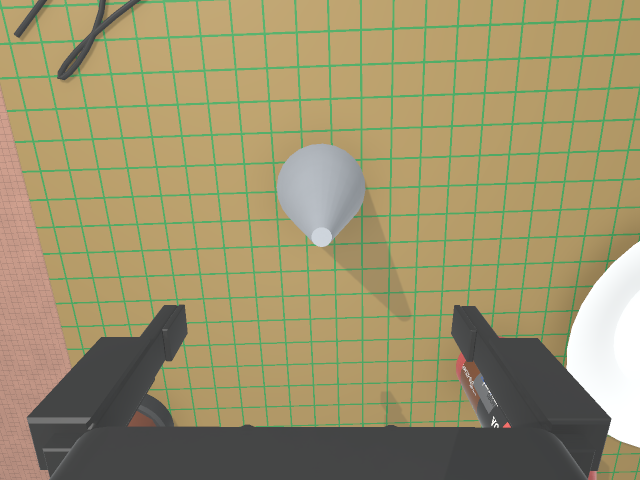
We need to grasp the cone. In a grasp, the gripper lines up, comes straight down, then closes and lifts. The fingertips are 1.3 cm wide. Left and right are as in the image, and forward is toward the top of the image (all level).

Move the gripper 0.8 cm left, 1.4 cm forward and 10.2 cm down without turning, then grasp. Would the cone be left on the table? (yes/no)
no
